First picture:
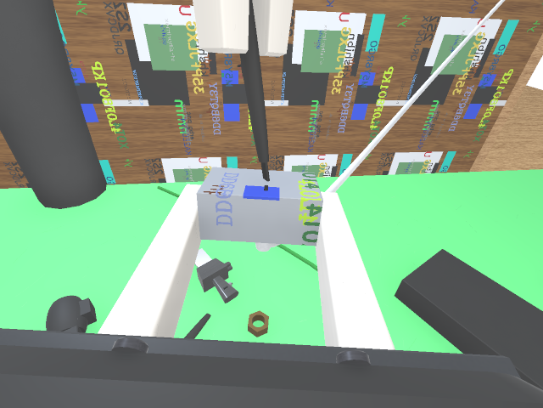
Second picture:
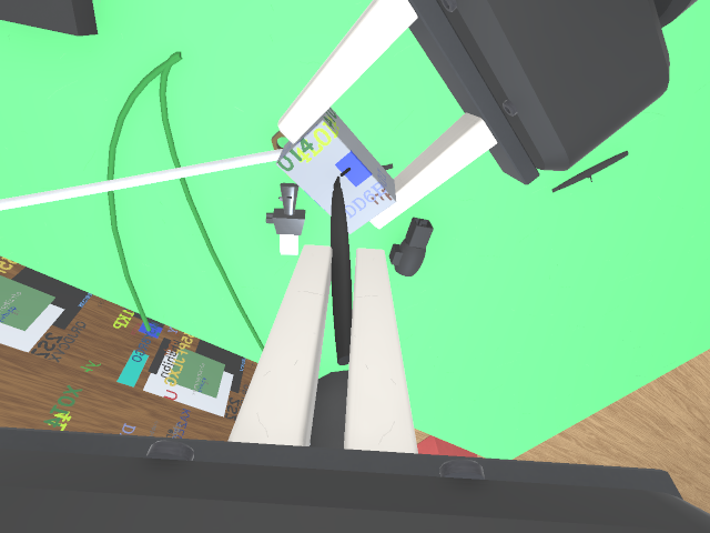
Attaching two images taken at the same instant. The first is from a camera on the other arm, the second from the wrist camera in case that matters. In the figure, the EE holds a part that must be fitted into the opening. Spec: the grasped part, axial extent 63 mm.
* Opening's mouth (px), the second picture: [345, 172]
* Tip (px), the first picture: [266, 179]
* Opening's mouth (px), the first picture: [266, 187]
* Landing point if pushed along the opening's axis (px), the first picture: [266, 182]

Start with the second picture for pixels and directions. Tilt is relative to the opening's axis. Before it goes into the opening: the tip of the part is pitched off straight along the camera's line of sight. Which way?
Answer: Toward the lens

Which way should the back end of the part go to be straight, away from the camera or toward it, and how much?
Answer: Toward the camera, 7 degrees.

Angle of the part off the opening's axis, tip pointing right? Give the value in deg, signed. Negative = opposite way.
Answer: -7

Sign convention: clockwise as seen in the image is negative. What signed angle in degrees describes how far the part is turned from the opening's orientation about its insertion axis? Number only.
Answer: 25

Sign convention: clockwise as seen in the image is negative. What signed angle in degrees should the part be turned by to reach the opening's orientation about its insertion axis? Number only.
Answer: -25
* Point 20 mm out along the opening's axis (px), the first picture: [269, 119]
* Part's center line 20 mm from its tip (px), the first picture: [257, 112]

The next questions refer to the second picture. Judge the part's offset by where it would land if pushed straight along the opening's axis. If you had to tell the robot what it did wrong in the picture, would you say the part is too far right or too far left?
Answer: I'd say it's too far left.
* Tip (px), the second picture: [336, 181]
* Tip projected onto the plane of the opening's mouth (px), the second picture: [336, 179]

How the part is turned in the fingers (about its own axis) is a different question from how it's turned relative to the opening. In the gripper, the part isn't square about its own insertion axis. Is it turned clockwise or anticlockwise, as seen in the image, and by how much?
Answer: clockwise, 22°

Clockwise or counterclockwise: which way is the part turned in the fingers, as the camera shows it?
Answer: clockwise
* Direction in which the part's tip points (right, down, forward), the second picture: [-0.06, -0.75, 0.66]
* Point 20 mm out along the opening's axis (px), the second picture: [341, 204]
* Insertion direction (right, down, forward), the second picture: [0.04, -0.65, 0.76]
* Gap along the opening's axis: 1.1 mm
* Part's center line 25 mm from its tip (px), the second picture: [339, 234]
